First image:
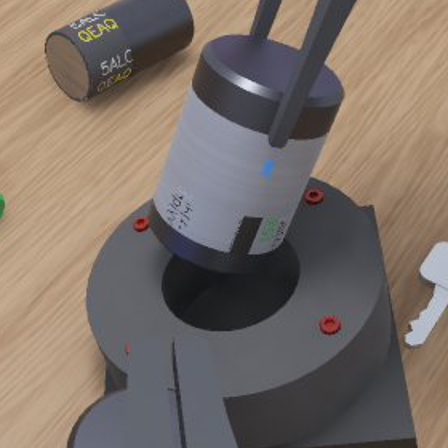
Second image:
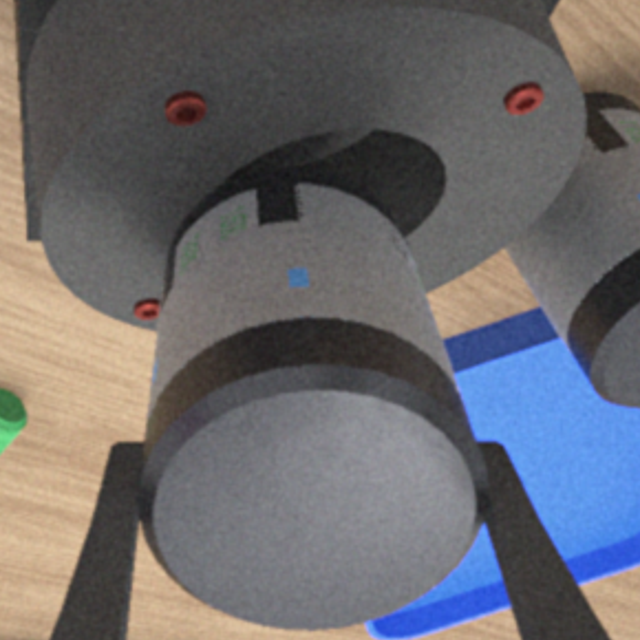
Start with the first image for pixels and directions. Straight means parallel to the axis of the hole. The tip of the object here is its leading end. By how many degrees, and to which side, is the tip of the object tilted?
32° to the left
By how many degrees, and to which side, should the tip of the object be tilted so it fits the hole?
32° to the right
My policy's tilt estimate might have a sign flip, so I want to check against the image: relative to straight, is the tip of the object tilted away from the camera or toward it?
The tip is tilted toward the camera.
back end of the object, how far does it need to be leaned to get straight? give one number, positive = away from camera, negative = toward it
-9°
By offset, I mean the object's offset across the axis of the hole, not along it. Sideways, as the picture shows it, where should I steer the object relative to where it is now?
Further right
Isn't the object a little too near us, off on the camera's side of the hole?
No
